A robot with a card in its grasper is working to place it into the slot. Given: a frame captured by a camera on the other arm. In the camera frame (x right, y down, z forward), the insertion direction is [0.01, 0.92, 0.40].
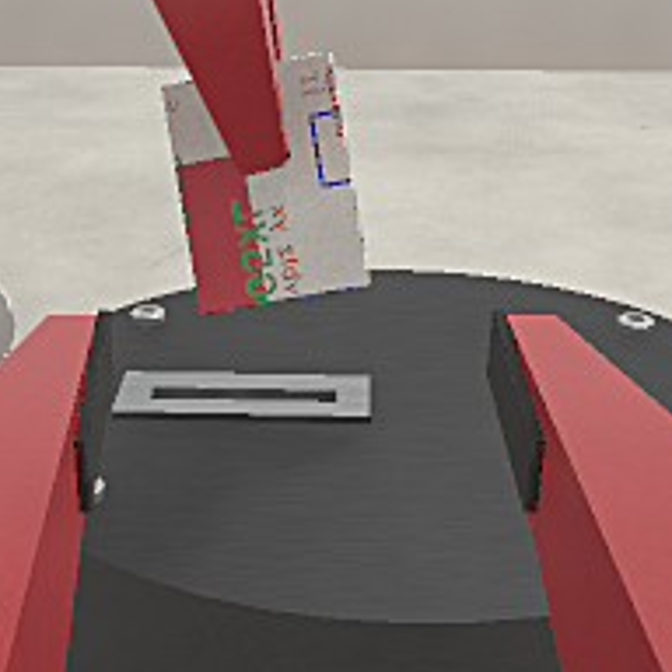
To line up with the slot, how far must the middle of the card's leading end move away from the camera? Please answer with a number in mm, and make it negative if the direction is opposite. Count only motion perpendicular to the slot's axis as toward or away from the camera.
1
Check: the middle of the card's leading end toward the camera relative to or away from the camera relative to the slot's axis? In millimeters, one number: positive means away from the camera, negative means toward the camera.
-1
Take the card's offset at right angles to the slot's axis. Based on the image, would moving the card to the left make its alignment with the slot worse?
No
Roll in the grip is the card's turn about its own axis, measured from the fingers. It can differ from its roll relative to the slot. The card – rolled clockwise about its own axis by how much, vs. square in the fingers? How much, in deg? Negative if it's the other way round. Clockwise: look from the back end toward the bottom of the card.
6
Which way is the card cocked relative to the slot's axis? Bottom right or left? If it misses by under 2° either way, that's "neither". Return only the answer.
right
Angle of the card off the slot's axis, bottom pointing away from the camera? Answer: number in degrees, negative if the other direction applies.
-21
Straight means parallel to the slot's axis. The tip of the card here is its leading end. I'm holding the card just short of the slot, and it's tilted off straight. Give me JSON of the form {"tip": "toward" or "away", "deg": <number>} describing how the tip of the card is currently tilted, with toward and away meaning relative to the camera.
{"tip": "toward", "deg": 21}
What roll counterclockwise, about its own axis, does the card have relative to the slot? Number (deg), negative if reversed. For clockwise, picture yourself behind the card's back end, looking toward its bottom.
-8
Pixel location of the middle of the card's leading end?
[284, 300]
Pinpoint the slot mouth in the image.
[243, 393]
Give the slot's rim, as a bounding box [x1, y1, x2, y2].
[150, 385, 336, 401]
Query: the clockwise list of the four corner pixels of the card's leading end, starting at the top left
[200, 314], [368, 285], [371, 285], [204, 314]
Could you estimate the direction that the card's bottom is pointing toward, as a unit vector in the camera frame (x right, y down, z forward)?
[0.17, 0.98, 0.04]
